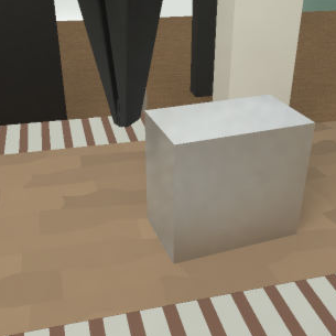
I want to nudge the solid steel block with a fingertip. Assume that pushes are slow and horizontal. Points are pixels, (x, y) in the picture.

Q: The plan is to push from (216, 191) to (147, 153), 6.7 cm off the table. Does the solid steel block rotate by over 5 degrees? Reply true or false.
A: true
